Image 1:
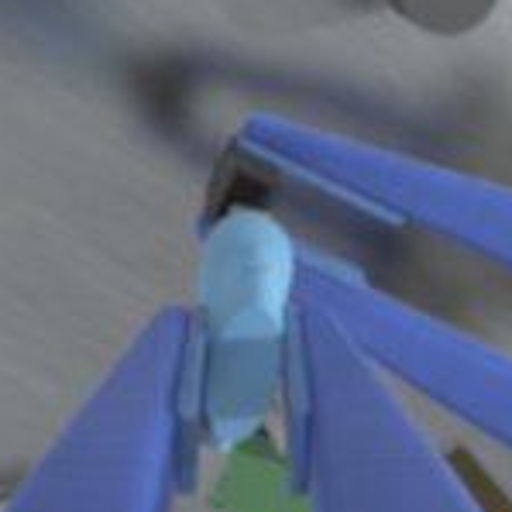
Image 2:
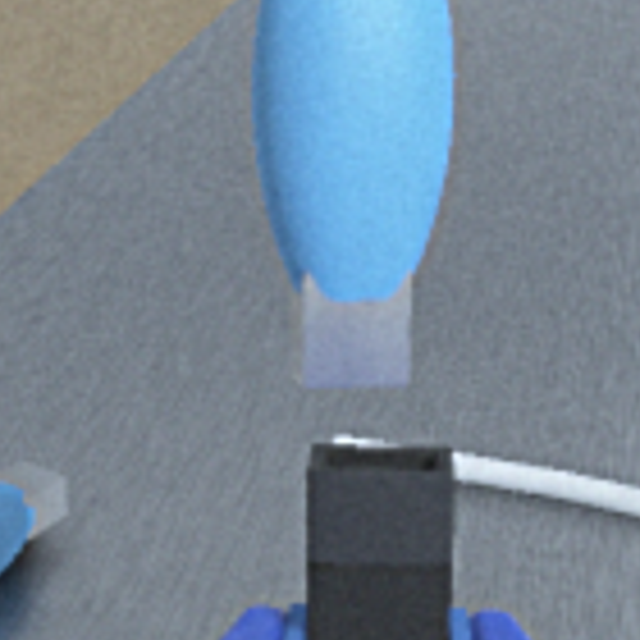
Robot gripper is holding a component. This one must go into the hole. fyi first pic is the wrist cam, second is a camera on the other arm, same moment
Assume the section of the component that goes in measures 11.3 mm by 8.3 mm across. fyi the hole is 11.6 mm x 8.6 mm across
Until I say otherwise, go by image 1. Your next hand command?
Twist the component 15° clockwise, as seen from its rear end. Shift the component 0.8 mm left and 4.6 mm up in the image. Then guide it straight in.
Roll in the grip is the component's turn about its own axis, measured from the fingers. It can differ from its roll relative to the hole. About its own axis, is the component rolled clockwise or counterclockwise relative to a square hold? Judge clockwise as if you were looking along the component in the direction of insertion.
clockwise
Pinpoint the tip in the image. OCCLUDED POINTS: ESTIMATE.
(245, 234)
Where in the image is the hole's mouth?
(242, 203)
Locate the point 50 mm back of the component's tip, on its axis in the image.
(244, 304)
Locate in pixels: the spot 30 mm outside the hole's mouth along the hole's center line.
(241, 237)
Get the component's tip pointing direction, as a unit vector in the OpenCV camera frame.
[-0.01, -0.27, 0.96]
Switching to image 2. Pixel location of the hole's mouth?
(381, 458)
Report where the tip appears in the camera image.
(347, 380)
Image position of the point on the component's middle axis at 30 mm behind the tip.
(352, 92)
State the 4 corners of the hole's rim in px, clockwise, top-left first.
(330, 448), (432, 450), (435, 469), (327, 466)
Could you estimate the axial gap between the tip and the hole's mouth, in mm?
9.2 mm
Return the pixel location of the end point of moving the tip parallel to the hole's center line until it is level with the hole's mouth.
(346, 463)
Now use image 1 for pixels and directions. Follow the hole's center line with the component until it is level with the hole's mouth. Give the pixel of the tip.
(245, 224)
